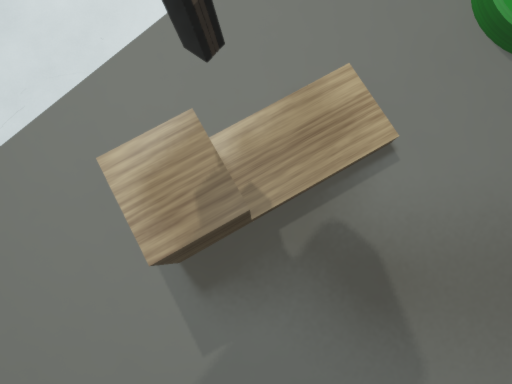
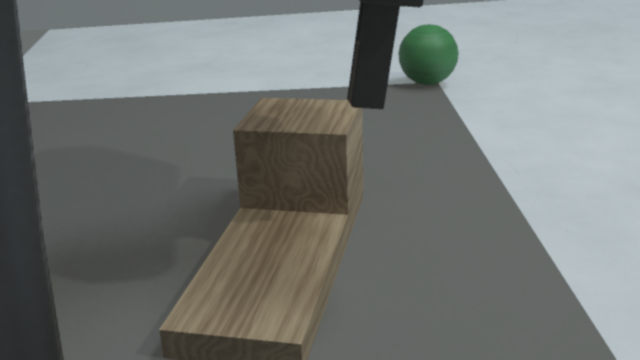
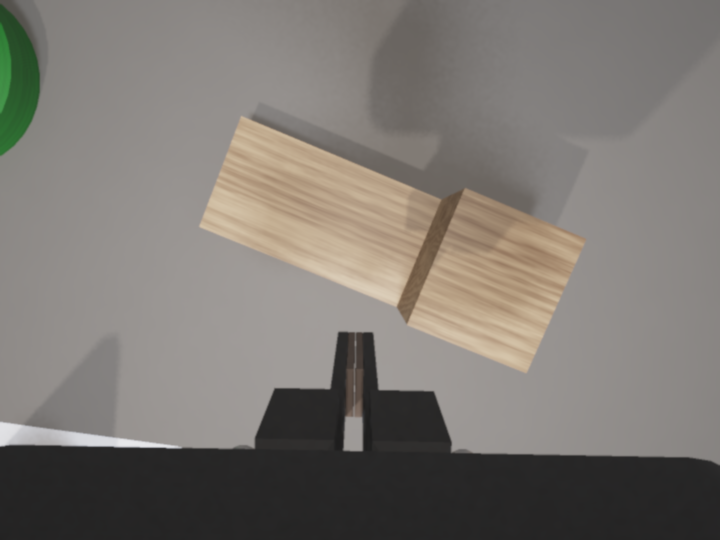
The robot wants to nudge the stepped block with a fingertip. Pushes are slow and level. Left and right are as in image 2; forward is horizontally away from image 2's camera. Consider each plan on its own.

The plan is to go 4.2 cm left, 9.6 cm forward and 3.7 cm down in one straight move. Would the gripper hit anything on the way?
Yes.

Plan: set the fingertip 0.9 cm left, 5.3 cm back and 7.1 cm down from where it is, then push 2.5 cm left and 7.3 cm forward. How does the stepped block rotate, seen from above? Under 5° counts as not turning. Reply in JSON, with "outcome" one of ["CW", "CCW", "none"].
{"outcome": "CW"}

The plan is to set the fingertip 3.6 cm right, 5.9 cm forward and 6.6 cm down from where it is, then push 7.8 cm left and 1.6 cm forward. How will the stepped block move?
It slides, and turns counterclockwise by about 35° (seen from above).

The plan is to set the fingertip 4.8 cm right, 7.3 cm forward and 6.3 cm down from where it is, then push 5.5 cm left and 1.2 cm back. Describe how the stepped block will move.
It slides, and turns counterclockwise by about 10° (seen from above).

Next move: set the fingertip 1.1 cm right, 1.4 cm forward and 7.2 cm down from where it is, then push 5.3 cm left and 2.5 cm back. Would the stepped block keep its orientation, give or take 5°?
No

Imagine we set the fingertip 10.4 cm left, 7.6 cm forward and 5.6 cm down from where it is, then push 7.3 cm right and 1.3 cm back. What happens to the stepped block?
It slides, and turns clockwise by about 25° (seen from above).

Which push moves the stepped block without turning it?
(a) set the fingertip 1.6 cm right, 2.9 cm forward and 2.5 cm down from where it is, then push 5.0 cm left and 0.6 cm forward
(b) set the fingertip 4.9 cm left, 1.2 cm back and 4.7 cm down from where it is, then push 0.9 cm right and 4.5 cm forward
(b)

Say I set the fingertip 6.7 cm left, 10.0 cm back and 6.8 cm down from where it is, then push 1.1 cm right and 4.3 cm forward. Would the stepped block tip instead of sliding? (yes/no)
no

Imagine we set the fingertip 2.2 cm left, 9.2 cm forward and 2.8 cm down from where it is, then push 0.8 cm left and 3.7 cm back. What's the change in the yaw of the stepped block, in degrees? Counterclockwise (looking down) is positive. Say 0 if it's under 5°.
0
